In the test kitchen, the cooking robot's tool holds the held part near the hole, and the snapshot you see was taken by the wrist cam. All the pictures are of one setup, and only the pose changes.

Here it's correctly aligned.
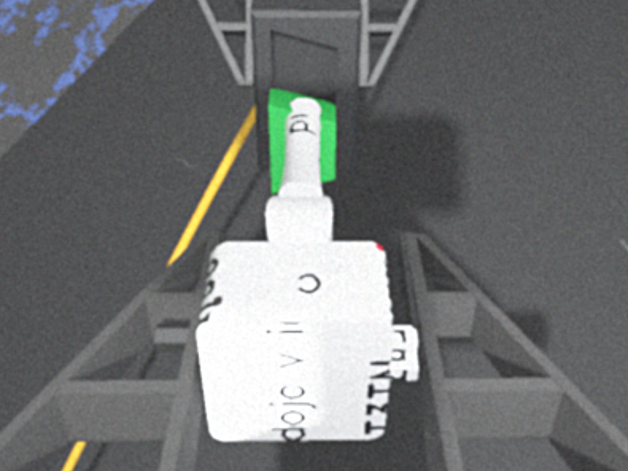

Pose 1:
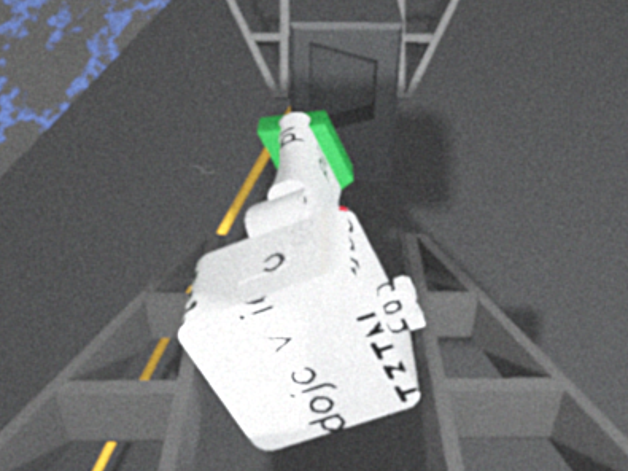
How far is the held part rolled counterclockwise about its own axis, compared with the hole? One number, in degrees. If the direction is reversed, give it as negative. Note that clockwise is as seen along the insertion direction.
25
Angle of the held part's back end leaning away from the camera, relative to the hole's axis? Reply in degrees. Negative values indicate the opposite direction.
-7
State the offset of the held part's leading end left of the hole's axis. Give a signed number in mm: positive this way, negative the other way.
7.1
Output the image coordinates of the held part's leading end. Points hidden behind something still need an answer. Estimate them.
(310, 141)
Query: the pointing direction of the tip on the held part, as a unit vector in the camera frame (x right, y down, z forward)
[-0.01, -0.42, 0.91]
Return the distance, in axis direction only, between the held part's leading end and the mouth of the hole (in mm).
14.1 mm

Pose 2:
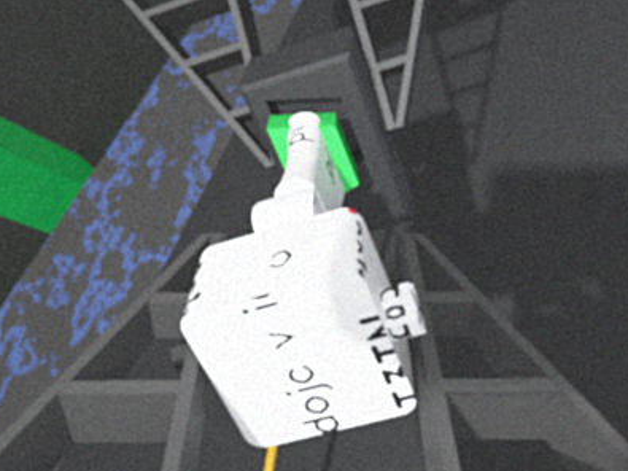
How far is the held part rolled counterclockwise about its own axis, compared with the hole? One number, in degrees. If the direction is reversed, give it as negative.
0
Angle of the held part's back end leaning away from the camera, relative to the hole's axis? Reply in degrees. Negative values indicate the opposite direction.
-1
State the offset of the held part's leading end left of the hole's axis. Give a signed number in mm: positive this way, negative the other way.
0.2
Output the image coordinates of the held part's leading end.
(318, 142)
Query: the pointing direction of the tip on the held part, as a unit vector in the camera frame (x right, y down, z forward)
[0.02, -0.41, 0.91]
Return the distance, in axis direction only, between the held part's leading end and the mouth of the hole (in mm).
2.0 mm

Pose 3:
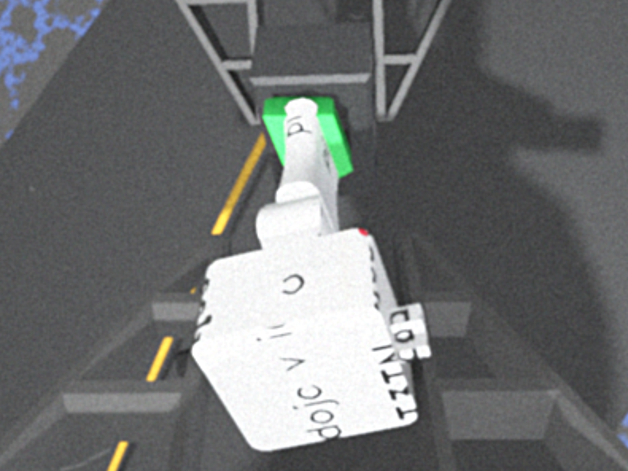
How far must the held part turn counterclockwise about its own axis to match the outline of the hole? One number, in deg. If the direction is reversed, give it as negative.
-12
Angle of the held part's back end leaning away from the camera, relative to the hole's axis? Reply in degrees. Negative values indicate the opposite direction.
-17
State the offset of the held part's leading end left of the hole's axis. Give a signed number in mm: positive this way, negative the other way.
0.7
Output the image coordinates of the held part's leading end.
(312, 124)
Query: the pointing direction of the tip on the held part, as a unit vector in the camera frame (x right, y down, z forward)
[-0.02, -0.53, 0.85]
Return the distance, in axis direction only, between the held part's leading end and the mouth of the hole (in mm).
3.3 mm

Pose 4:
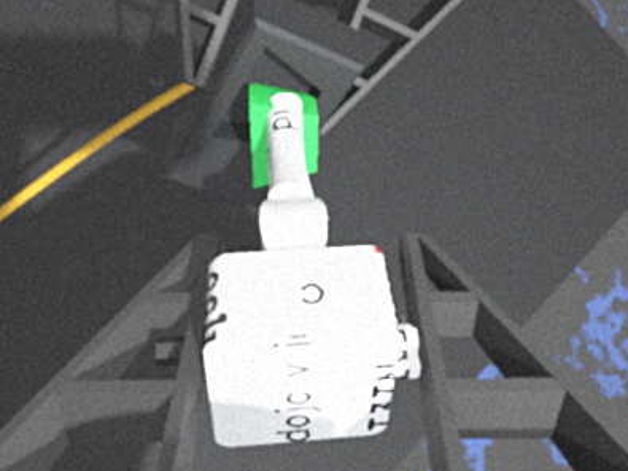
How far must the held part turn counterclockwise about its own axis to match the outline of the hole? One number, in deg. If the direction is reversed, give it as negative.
-29
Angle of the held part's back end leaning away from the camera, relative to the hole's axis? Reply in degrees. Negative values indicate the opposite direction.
0
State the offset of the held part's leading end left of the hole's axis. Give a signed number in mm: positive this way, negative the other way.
-2.2
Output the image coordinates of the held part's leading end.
(282, 116)
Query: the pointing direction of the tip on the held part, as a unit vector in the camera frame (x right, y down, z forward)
[-0.10, -0.58, 0.81]
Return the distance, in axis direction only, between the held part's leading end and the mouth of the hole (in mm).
0.2 mm

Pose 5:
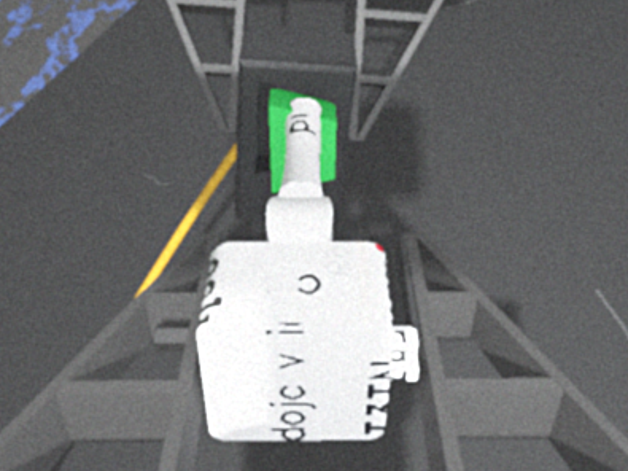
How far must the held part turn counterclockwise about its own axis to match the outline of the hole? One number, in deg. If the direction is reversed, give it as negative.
-4
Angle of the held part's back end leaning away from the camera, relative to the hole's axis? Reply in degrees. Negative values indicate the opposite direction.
0
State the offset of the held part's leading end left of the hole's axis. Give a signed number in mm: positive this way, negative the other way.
-2.5
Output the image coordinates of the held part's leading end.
(303, 123)
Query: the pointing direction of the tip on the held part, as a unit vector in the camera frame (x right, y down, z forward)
[-0.02, -0.53, 0.85]
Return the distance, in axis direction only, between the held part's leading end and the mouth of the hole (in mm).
4.6 mm

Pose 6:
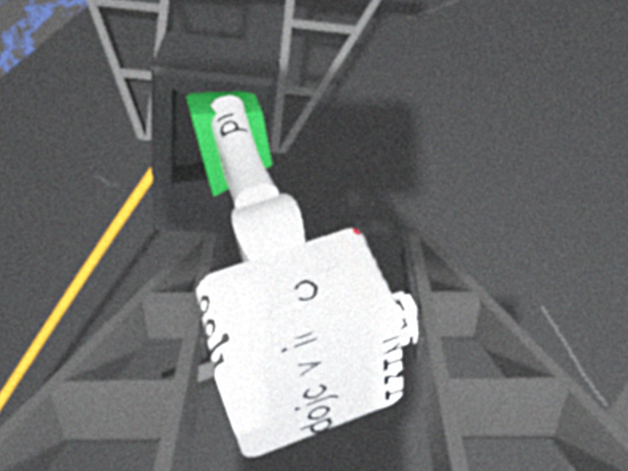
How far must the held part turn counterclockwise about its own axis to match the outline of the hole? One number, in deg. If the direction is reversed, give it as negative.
-13
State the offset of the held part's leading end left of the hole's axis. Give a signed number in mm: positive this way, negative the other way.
-2.6
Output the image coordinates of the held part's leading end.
(225, 119)
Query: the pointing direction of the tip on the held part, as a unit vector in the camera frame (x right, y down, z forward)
[-0.33, -0.56, 0.76]
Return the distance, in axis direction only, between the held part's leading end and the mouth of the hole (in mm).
2.2 mm

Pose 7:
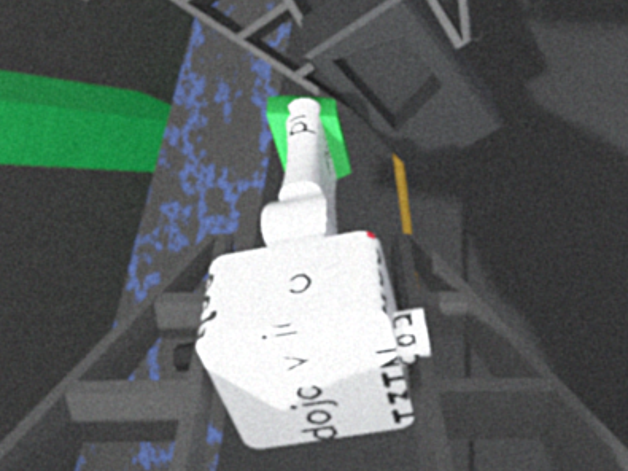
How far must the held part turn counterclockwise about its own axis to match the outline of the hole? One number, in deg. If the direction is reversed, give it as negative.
24
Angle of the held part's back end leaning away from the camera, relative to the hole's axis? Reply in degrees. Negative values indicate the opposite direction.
-4
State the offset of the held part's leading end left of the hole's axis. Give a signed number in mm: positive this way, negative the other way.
18.2
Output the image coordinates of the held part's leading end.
(312, 124)
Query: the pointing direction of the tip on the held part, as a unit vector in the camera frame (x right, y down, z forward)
[-0.02, -0.53, 0.85]
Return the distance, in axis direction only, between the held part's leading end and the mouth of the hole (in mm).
7.2 mm
